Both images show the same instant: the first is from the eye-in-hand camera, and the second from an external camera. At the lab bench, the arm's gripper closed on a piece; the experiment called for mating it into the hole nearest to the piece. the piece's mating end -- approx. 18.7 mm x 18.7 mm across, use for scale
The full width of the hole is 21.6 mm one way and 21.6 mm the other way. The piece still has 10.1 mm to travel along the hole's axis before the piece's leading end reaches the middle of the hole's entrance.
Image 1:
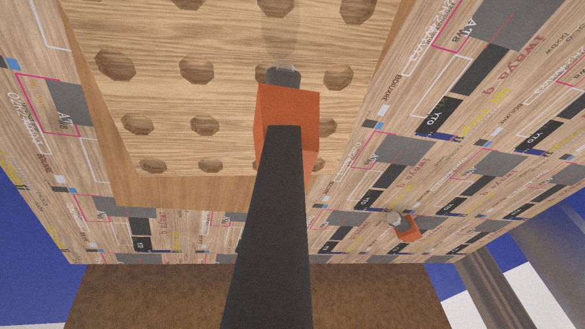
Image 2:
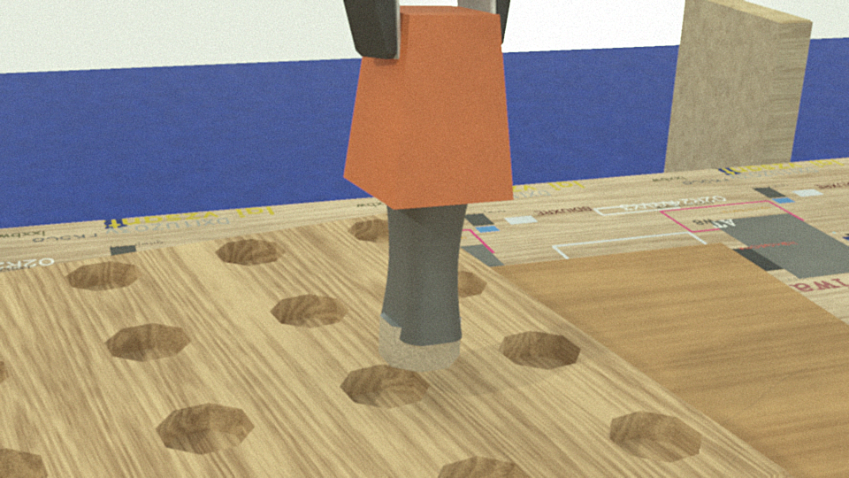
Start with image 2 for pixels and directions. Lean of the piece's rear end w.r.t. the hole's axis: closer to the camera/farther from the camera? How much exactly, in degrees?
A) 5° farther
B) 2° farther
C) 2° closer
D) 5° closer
A
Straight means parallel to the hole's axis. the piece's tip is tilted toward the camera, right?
yes
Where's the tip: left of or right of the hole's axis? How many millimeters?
8 mm right
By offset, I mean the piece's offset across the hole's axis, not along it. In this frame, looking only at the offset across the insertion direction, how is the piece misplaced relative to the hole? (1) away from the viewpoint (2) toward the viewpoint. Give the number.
2
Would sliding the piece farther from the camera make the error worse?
No
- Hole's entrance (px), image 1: (270,74)
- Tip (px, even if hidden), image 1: (282,74)
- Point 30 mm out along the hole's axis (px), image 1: (274,99)
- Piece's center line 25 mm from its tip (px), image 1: (283,94)
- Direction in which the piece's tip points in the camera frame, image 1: [-0.05, -0.71, 0.70]
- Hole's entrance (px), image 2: (385,385)
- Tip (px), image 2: (419,356)
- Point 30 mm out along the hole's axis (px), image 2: (387,278)
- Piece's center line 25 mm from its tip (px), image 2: (423,261)
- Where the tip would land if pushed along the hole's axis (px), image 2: (417,392)
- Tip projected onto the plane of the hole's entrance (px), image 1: (281,66)
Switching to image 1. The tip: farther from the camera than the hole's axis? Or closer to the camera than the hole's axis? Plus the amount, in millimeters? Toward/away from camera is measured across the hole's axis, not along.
4 mm closer
